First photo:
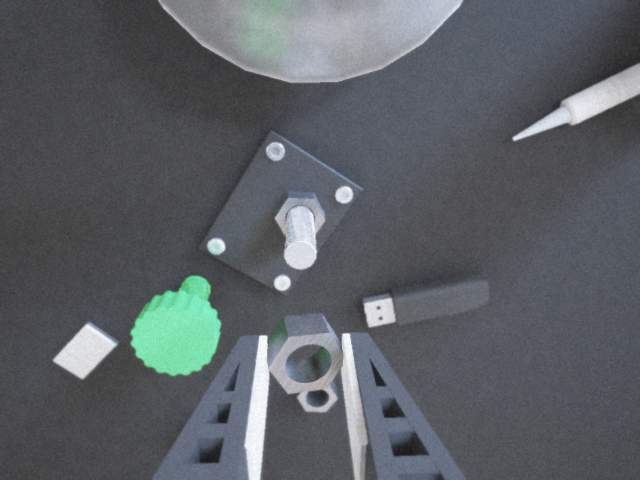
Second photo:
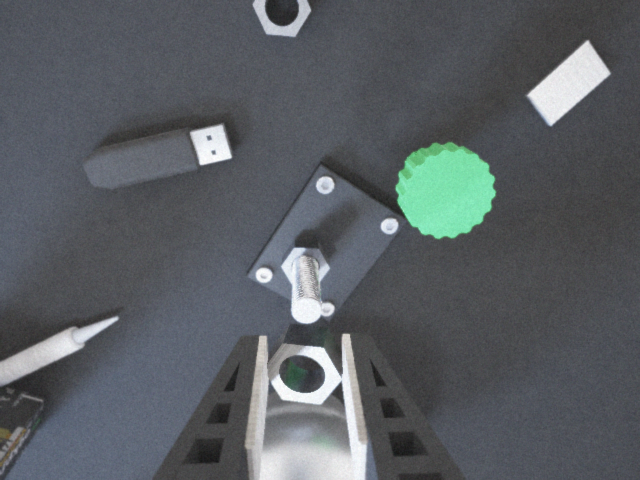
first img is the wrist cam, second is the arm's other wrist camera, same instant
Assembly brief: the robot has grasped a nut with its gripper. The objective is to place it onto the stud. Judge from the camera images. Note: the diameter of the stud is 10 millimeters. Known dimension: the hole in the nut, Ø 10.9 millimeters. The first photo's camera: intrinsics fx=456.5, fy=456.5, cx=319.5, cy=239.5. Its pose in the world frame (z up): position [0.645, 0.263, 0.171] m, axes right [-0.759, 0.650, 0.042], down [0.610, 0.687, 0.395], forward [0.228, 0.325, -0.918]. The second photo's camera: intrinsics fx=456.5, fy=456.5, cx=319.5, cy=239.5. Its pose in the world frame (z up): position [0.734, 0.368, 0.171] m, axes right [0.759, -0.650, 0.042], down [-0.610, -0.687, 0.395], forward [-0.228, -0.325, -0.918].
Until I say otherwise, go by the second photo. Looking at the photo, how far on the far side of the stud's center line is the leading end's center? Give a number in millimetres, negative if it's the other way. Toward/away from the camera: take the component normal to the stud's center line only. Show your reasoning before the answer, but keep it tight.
The second photo: leading end at (308, 352), stud at (306, 311)
The first photo: leading end at (301, 341), stud at (300, 255)
Let g be the gap along the axis, d the offset away from the second photo's camera, and s the offset to the right in the second photo
s ≈ 0.0 mm
In the second photo it looks 10.1 mm out along the axis: 0.53 g + 0.85 d = 10.1
In the first photo it looks 21.1 mm out along the axis: 0.43 g - 0.9 d + 0.02 s = 21.1
Solving: g = 32.1 mm, d = -8.1 mm
Answer: -8.1

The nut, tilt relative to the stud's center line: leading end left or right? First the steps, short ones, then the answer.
Leading end at (308, 352)
10 mm back along its center line: (300, 378)
If it were straight, that would be at (309, 379)
The difference has a component of 8.0 px left
At about 4.39 px/mm, that's 8.0 / 4.39 = 1.8 mm
Its rear end leans asin(1.8 / 10) = 10° that way, so its leading end points right
Answer: Right
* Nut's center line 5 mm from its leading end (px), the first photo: (305, 354)
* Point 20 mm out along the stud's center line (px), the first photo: (300, 287)
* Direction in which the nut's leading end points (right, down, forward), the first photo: [-0.22, -0.40, 0.89]
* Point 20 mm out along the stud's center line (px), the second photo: (307, 349)
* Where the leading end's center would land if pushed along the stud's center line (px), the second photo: (306, 288)
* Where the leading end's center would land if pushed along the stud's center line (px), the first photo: (301, 279)
